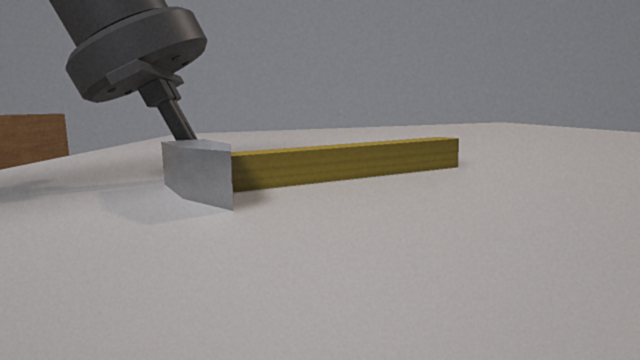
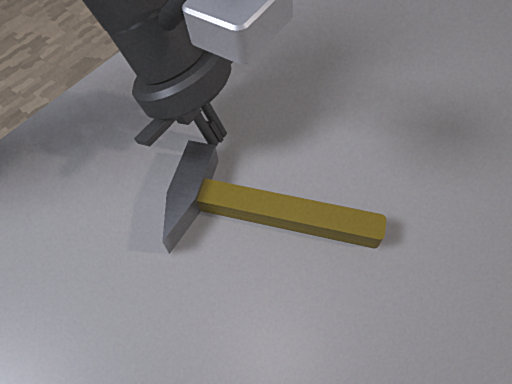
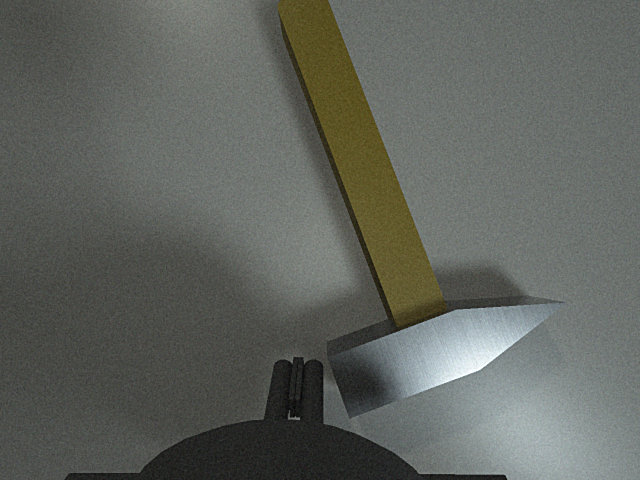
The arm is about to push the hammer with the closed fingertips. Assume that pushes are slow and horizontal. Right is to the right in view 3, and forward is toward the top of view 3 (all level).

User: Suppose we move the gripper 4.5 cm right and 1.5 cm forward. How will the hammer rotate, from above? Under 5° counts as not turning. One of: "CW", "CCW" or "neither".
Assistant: neither

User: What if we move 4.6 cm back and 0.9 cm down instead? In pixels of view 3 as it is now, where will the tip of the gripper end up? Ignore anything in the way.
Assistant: (299, 465)
